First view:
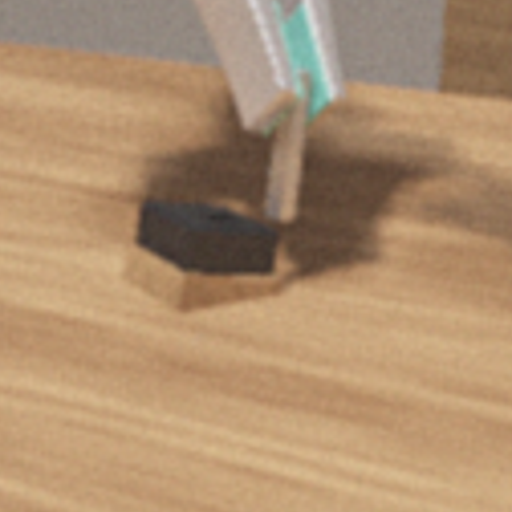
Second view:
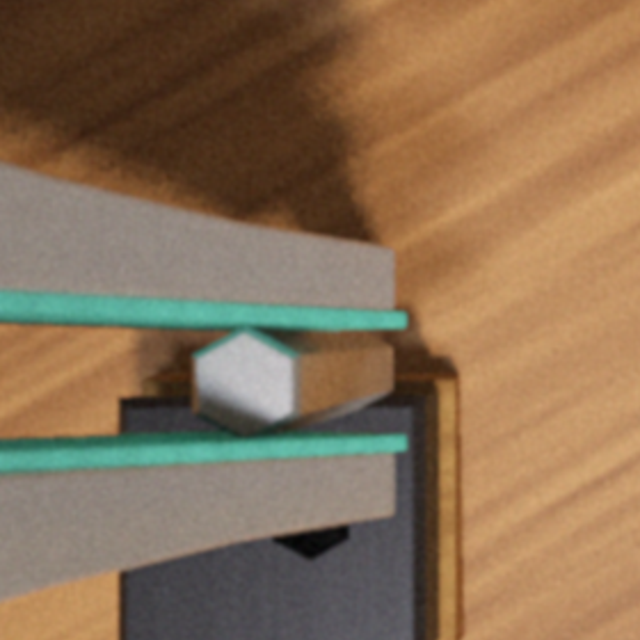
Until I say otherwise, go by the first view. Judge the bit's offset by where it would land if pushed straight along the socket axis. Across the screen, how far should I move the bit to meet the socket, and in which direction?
12.9 mm to the left

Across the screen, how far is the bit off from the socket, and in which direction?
12.9 mm to the right

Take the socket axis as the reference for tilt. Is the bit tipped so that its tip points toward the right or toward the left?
Its tip points toward the right.

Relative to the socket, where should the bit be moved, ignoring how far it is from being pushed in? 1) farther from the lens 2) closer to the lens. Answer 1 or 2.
2

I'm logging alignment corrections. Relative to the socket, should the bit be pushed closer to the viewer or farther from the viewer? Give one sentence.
It should be pushed closer to the viewer.
